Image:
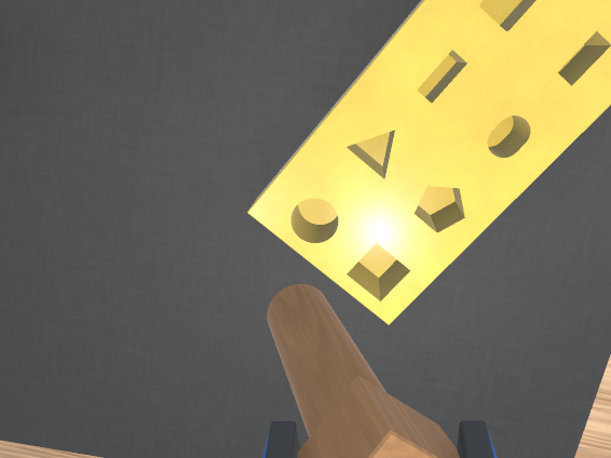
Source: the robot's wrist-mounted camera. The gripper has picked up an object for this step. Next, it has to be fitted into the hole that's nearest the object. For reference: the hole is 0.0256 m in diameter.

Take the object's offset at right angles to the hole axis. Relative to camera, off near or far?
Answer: Far
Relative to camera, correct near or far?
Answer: Near
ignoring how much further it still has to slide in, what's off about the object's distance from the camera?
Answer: it's too far
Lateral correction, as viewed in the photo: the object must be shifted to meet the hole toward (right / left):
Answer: Left
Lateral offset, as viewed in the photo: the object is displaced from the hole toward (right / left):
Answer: Right
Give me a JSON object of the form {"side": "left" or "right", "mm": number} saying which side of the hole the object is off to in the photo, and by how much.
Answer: {"side": "right", "mm": 3.5}
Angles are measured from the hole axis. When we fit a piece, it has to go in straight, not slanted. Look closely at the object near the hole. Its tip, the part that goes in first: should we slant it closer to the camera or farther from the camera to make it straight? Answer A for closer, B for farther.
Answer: A
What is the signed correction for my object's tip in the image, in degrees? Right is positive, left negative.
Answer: 18.5°
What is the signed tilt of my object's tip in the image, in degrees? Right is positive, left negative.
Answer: -18.5°
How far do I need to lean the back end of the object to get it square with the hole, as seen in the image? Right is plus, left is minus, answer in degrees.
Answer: -18.5°
